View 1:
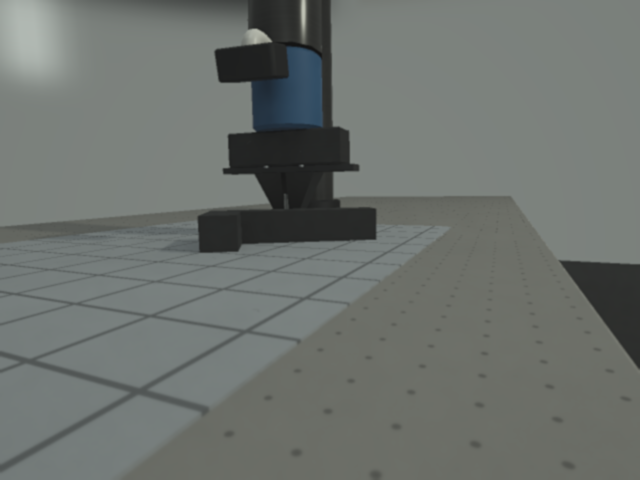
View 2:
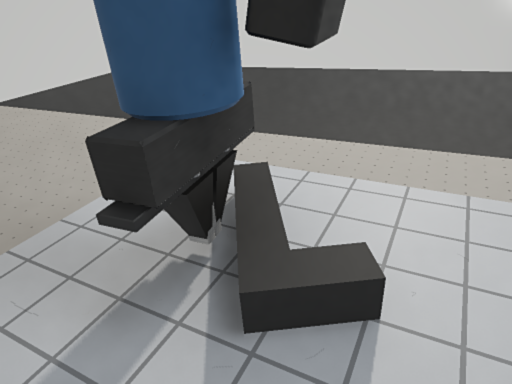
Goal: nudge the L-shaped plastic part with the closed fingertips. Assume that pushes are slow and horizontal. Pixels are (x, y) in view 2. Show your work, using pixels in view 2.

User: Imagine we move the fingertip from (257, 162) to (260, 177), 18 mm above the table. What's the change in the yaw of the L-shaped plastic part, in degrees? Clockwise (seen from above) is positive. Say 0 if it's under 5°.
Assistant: Center of mass: (272, 237)
The line of the push goes through the center of mass.
That leaves almost no lever to turn it.
Answer: 0
